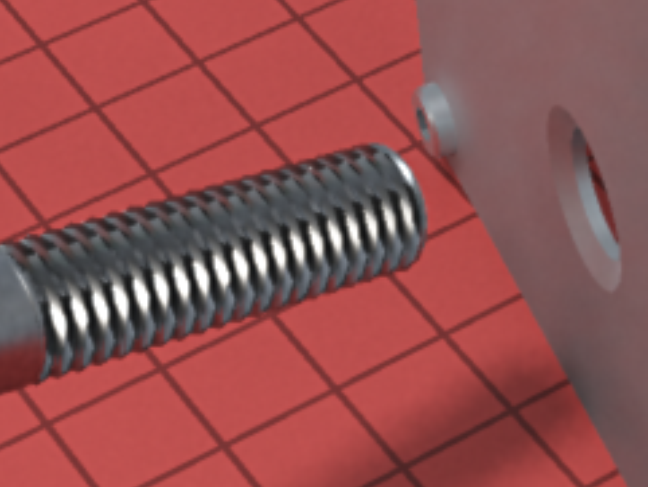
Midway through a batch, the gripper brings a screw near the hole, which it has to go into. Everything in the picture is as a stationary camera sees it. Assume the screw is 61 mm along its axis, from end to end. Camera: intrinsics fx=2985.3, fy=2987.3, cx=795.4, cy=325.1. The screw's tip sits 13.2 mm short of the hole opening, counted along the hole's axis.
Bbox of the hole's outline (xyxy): [557, 131, 609, 265]
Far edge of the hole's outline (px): (567,203)
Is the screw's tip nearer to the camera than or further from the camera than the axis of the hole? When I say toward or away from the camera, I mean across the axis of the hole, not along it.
Further
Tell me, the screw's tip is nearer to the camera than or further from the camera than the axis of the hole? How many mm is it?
Further, 4 mm
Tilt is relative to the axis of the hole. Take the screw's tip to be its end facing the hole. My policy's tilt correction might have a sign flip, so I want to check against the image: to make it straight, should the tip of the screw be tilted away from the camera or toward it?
The tip should be tilted toward the camera.
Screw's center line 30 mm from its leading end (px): (29,310)
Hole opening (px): (583,198)
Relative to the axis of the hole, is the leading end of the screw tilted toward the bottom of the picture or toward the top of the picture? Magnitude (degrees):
0°
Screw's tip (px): (389,205)
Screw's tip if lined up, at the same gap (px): (414,250)
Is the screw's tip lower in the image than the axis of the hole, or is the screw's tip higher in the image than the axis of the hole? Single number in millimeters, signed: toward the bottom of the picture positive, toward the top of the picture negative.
-4
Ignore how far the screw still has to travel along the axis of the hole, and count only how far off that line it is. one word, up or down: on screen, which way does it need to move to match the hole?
down
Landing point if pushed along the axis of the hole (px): (556,155)
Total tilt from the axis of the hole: 23°
